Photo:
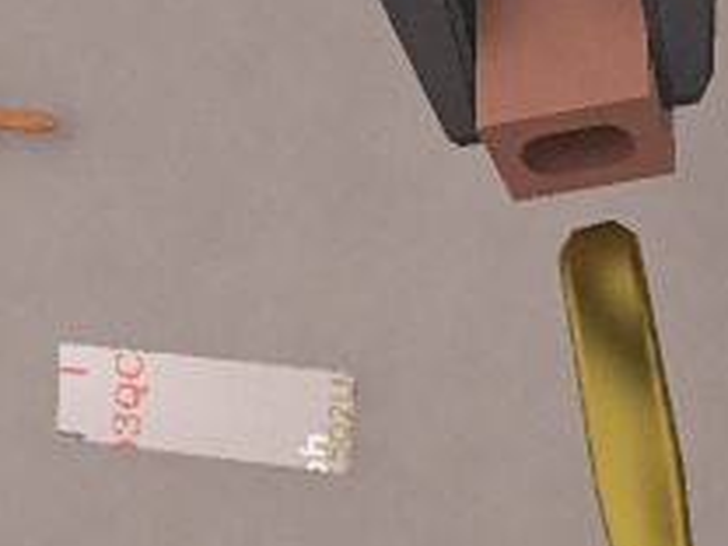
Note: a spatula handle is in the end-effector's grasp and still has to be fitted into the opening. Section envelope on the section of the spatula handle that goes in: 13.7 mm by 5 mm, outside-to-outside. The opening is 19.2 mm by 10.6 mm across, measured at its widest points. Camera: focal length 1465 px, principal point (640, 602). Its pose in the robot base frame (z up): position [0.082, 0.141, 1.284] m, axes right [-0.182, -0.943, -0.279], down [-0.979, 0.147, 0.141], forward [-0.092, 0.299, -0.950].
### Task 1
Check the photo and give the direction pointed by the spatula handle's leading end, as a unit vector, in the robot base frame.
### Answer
[0.82, 0.16, -0.55]
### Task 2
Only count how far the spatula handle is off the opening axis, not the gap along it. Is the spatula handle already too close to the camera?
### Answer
No
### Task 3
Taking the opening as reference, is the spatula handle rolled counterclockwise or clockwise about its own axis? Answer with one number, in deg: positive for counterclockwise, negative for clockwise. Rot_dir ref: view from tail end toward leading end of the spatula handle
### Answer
-1
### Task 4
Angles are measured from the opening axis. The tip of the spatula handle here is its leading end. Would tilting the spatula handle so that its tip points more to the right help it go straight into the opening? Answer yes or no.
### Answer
yes
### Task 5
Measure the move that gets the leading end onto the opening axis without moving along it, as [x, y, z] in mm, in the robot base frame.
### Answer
[2.5, 0.6, 4.8]
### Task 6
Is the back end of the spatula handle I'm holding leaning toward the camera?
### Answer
Yes.
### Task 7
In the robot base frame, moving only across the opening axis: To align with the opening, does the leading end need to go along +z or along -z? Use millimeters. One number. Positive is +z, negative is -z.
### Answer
+5
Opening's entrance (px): (578, 151)
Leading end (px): (595, 230)
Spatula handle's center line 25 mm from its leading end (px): (616, 349)
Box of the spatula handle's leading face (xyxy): [570, 219, 619, 241]
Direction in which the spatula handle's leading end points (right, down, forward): [-0.15, -0.86, 0.49]
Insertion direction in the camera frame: [-0.03, -0.93, 0.36]
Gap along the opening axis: 12 mm
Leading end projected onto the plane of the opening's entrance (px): (593, 170)
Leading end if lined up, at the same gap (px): (579, 212)
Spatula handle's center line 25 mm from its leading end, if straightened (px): (598, 364)
